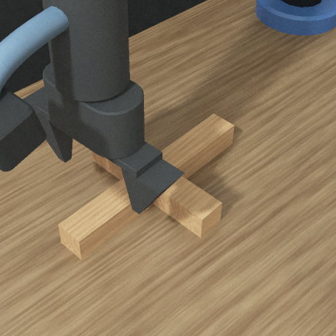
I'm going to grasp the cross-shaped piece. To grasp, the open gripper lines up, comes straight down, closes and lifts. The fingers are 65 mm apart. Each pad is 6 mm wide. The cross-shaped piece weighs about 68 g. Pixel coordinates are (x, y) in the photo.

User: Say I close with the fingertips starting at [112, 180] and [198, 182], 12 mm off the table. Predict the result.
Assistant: It's held firmly, and lifts cleanly.
